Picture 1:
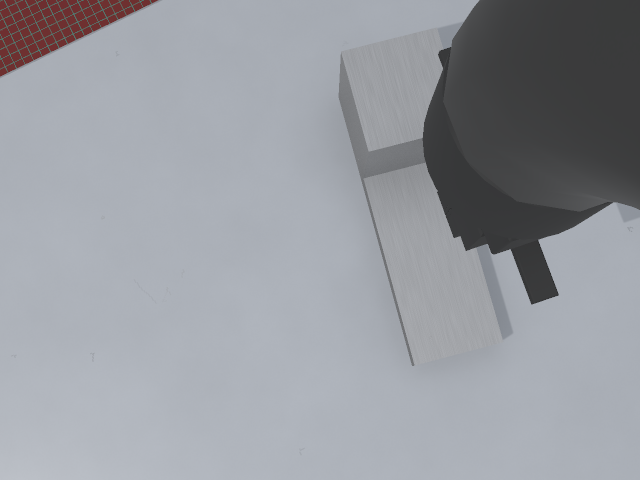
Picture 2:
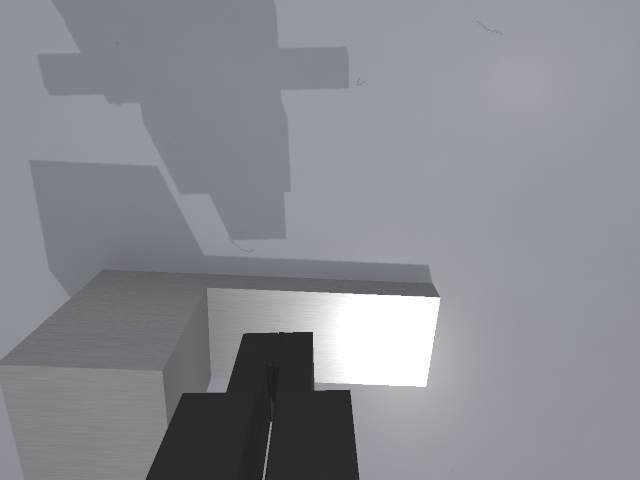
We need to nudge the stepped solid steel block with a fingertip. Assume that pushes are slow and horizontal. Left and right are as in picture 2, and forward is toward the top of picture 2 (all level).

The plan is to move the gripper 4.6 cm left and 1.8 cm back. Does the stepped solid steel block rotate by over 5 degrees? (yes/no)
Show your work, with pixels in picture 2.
The push goes from [279, 358] to [161, 399].
In picture 2, it goes mostly left.
The center of mass is at [192, 352]. Projected to the push's height, it's at [173, 393].
The push's line passes through the center of mass.
Pushing left, through the center of mass, slides it with almost no turn.
Answer: no

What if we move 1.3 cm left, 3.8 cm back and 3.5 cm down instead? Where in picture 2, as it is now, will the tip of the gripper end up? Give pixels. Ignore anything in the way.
[261, 380]

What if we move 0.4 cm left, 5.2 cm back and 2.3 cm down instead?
[280, 423]
